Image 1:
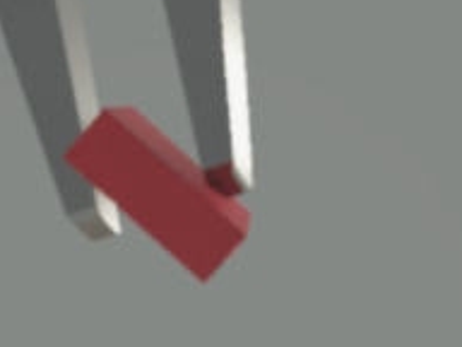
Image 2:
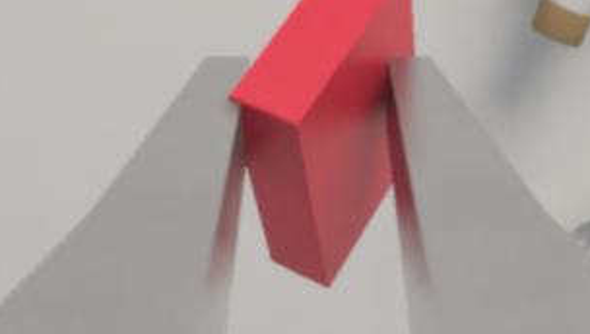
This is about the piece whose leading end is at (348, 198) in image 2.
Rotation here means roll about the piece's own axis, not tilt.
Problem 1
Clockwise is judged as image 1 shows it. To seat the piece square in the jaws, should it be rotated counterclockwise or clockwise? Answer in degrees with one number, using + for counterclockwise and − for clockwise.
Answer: -30
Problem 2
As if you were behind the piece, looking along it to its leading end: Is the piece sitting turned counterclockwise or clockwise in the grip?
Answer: clockwise
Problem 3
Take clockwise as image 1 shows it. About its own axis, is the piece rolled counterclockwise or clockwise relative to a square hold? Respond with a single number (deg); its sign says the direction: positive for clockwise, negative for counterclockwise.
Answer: -30
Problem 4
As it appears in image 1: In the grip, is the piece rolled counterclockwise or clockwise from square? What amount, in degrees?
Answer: counterclockwise, 30 degrees
